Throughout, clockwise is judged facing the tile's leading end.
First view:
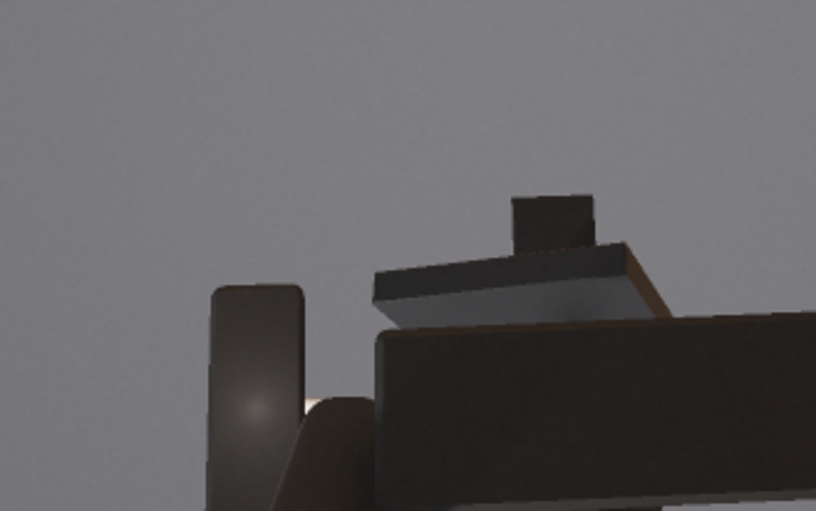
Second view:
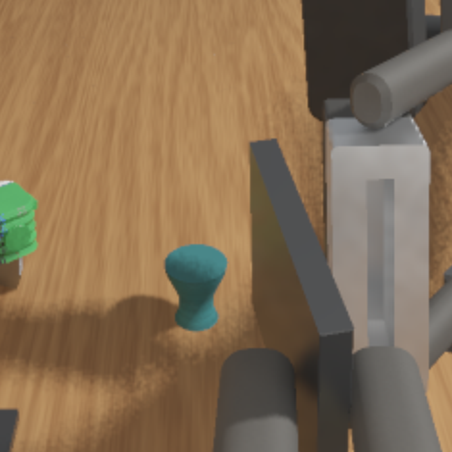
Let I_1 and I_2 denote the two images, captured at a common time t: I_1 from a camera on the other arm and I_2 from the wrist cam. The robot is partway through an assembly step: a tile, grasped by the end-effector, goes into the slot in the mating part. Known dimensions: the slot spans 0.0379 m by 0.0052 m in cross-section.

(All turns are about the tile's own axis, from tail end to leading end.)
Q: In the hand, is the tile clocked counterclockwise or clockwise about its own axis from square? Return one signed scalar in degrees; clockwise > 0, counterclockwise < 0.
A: -1

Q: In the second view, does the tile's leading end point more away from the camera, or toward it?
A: away
